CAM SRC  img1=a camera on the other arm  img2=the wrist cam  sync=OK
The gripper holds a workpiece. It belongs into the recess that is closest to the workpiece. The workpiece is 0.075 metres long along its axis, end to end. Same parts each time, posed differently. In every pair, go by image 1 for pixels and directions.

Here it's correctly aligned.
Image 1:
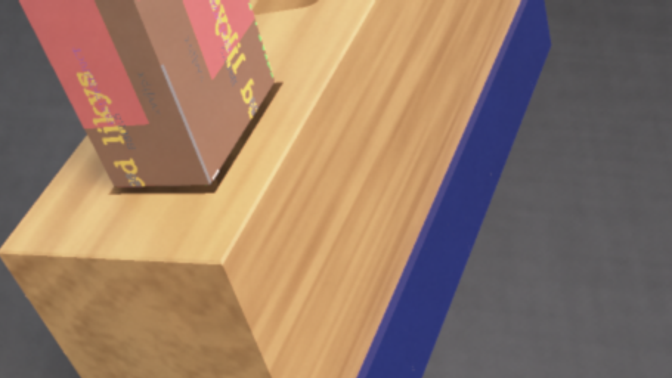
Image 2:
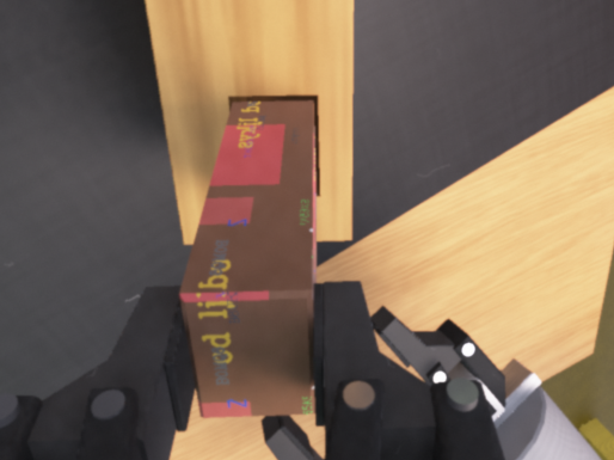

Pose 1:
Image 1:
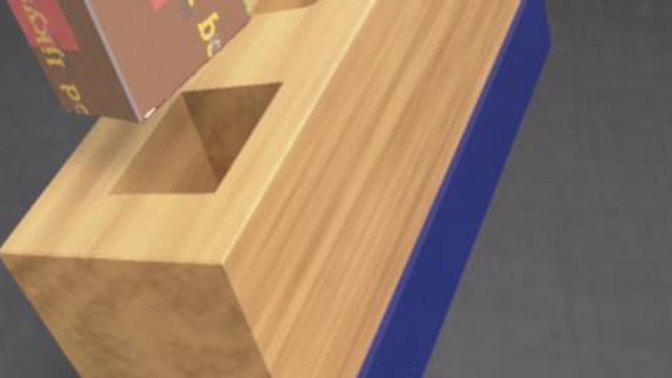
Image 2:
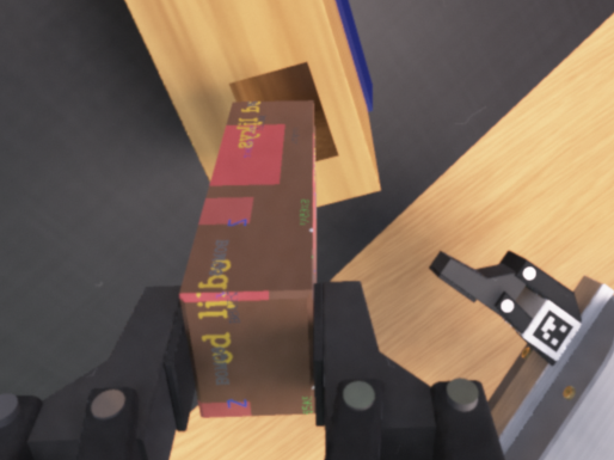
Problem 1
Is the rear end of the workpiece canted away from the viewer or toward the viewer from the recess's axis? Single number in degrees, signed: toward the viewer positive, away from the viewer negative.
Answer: 0
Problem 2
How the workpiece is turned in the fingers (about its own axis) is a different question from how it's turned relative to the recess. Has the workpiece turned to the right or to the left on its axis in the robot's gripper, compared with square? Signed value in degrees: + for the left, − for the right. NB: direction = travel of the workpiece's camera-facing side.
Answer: 0
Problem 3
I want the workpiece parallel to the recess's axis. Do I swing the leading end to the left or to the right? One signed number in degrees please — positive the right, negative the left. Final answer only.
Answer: 0
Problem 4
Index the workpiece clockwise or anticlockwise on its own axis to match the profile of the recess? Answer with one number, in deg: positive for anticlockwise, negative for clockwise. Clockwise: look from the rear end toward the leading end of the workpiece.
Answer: 16
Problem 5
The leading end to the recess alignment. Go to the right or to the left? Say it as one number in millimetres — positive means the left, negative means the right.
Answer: -1.8
